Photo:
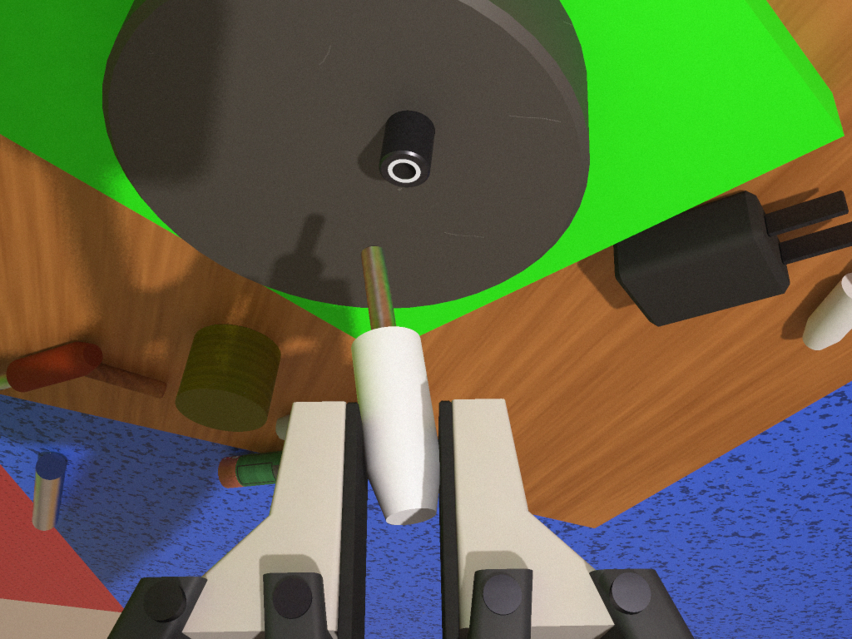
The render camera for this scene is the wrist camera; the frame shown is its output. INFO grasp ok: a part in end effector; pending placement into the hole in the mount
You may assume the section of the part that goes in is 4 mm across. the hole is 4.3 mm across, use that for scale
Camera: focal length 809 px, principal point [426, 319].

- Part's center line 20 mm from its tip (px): [387, 355]
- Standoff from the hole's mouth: 19 mm
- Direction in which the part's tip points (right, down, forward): [-0.15, -0.85, 0.50]

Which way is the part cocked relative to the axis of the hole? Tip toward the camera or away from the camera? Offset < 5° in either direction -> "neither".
neither

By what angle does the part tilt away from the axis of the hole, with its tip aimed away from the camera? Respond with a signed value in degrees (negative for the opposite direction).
-1

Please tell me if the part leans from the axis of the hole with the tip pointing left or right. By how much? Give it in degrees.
14° left

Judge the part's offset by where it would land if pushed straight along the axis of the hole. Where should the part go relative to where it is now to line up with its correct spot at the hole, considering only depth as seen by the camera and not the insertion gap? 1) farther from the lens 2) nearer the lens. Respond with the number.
1

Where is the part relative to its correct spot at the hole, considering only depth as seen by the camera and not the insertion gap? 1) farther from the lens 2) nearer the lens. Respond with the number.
2

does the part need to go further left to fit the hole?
no

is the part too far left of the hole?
yes
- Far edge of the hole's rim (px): [402, 179]
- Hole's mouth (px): [404, 171]
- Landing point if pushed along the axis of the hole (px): [386, 165]
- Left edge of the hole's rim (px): [392, 169]
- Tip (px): [372, 250]
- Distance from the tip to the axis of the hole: 3 mm
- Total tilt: 14°
